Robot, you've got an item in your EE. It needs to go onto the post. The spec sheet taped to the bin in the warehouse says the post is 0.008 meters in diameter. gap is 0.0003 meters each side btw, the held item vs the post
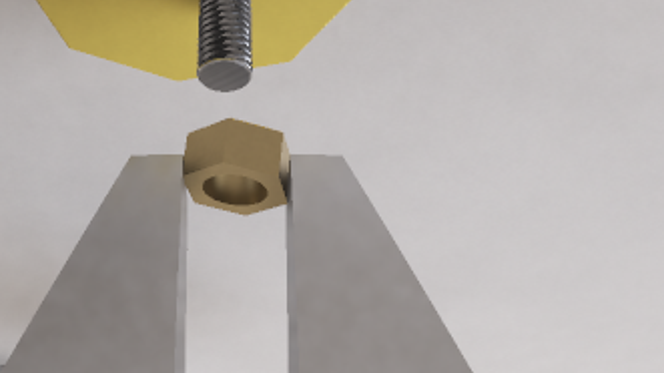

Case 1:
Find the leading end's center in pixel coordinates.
[240, 145]

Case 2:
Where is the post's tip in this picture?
[224, 77]

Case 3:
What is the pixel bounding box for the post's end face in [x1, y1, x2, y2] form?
[197, 60, 251, 92]

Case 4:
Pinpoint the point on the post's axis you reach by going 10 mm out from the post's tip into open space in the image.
[224, 135]

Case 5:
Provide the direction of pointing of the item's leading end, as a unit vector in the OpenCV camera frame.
[0.11, -0.90, 0.42]

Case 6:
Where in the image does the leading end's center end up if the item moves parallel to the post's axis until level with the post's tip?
[240, 70]

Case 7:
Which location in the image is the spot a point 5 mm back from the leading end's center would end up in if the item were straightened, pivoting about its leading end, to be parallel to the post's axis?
[240, 177]

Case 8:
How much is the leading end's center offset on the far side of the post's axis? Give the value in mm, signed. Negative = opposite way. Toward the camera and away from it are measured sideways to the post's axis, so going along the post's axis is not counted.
-1.6

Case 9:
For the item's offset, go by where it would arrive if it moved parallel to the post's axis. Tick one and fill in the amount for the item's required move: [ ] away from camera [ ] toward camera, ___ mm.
Away from camera, 1.6 mm

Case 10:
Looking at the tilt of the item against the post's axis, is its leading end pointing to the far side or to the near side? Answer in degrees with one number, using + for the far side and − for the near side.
-3.0

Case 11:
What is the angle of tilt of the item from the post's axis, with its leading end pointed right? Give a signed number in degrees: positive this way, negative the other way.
6.4

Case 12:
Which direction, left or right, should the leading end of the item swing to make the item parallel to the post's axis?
Left

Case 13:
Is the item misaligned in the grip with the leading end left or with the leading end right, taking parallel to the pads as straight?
Right
